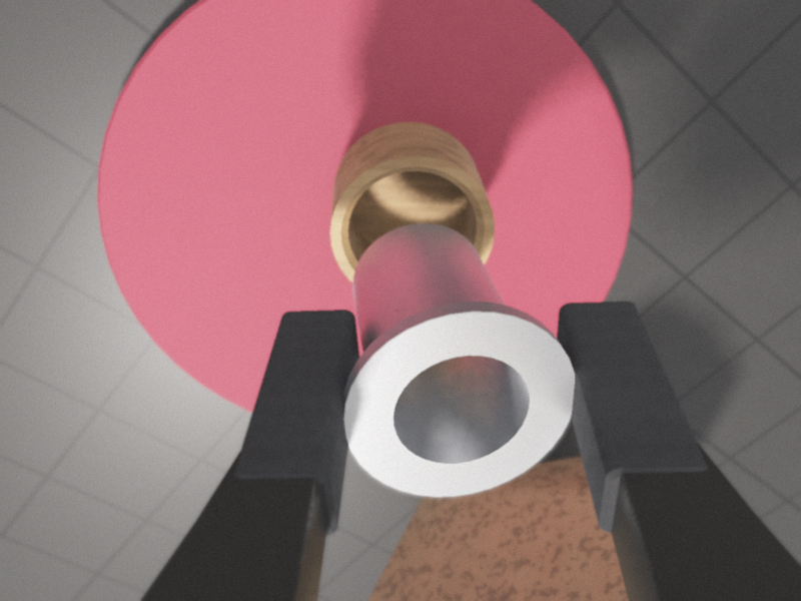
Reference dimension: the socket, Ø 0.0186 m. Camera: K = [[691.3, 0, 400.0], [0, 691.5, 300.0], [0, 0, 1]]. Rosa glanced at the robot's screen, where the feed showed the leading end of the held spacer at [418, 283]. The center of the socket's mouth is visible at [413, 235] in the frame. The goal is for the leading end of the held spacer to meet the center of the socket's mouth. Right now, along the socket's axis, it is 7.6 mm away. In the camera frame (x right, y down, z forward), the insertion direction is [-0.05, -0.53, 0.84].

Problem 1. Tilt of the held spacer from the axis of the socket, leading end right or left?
left
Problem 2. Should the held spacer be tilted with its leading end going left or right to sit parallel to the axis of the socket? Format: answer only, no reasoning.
right
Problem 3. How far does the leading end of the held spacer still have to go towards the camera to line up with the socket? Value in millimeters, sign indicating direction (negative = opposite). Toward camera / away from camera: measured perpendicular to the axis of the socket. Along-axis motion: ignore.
3.6
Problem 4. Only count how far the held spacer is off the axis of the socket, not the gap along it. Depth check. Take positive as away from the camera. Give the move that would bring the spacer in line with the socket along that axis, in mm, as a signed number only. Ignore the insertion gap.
-3.6
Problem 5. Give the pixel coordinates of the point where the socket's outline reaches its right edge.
[477, 225]
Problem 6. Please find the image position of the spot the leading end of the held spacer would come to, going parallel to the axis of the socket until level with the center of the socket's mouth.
[414, 257]
